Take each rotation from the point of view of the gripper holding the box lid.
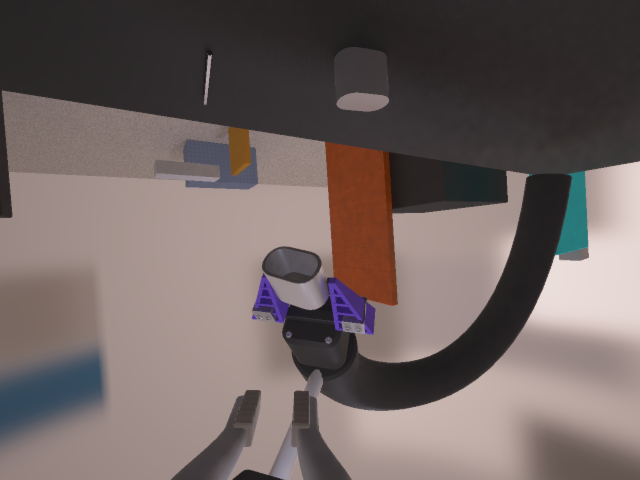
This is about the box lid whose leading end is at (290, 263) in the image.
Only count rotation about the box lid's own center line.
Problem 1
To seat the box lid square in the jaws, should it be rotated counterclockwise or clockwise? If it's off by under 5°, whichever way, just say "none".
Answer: Clockwise
